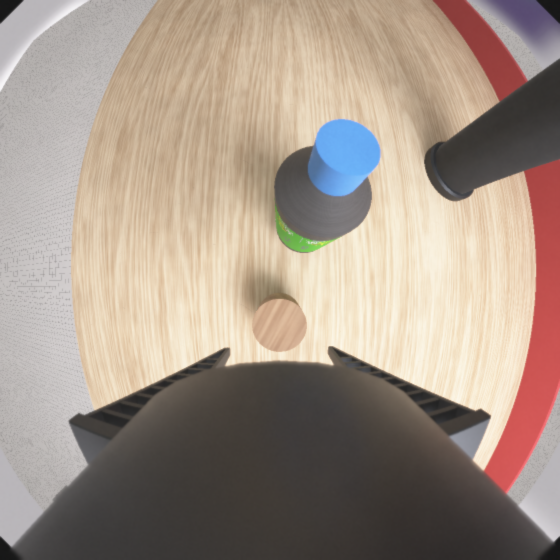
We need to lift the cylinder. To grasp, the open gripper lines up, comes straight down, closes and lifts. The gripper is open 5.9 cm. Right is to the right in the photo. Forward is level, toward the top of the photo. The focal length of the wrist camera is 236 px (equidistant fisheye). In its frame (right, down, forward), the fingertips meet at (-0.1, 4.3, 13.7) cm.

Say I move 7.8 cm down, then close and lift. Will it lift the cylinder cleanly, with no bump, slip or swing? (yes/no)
yes

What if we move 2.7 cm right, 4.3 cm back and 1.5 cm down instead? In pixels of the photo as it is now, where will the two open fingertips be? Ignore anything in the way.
(275, 399) and (355, 394)

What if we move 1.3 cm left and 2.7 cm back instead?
(213, 388) and (304, 389)

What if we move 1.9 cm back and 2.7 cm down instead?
(238, 362) and (319, 361)

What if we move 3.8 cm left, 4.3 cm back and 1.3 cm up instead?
(175, 414) and (265, 421)

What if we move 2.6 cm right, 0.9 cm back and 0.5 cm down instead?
(273, 363) and (363, 358)

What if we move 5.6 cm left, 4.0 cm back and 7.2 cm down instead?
(191, 362) and (250, 364)

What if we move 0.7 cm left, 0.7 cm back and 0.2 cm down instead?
(221, 360) and (315, 359)

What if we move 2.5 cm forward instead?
(228, 310) and (329, 309)
